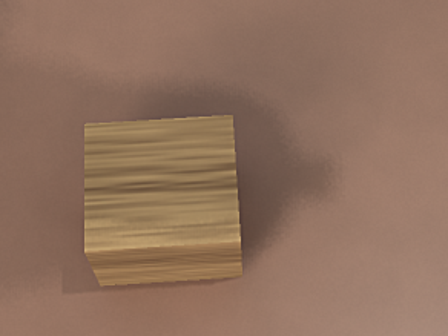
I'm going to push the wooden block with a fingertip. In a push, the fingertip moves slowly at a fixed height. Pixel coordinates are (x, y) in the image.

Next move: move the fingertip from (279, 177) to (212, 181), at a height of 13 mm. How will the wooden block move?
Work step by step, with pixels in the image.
In the image, it goes mostly left.
The center of mass is at (165, 202). Projected to the push's height, it's at (166, 208).
The push's line passes above the center of mass.
Pushing left, above the center of mass, turns it counterclockwise.
Answer: It slides, and turns counterclockwise by about 10° (seen from above).
